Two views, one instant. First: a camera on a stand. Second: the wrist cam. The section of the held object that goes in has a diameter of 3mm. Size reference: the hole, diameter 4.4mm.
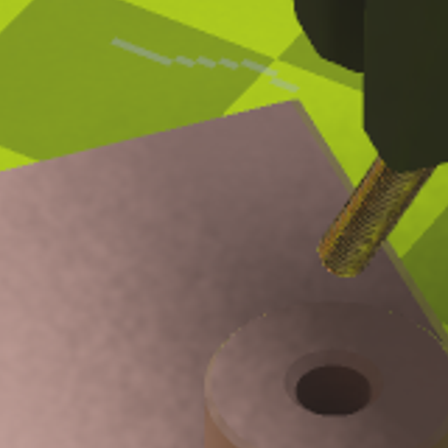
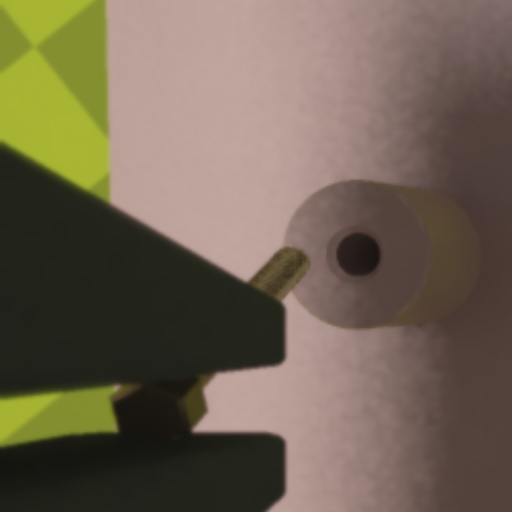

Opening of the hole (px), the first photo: (333, 382)
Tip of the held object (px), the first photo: (342, 254)
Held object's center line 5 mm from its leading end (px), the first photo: (371, 213)
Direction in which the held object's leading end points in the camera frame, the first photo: [-0.33, 0.39, 0.86]
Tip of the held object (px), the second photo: (293, 260)
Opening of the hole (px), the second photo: (354, 254)
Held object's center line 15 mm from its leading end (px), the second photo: (218, 341)
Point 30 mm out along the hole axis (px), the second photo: (125, 247)
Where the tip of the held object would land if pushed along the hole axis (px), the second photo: (355, 262)
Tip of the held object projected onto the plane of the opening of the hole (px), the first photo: (339, 390)
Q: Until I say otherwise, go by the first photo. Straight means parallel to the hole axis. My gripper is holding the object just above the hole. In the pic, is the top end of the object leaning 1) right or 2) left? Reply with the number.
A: 1
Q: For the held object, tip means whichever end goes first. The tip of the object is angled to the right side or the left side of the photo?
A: It is angled to the left side.
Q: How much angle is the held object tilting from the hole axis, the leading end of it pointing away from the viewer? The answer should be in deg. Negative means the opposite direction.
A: +21
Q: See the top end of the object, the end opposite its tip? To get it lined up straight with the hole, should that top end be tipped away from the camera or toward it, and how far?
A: Away from the camera, 21 degrees.
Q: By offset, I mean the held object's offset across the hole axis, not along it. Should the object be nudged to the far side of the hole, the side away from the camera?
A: Yes
